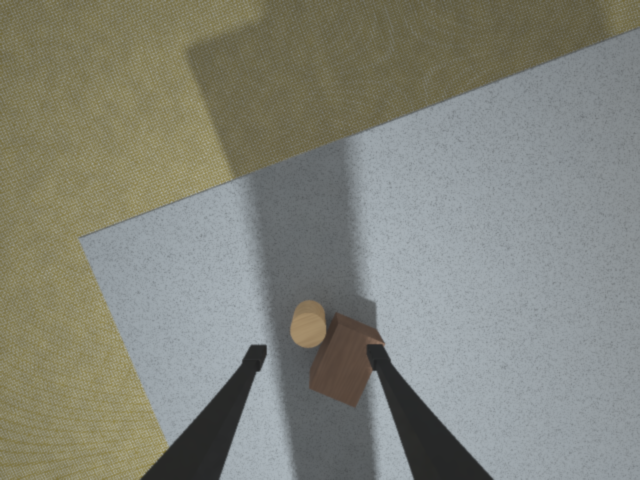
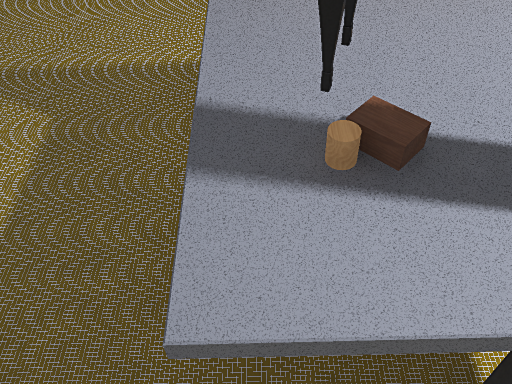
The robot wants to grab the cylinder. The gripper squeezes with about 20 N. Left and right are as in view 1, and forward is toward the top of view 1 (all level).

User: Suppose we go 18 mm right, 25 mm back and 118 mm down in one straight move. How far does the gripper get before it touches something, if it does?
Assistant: About 70 mm
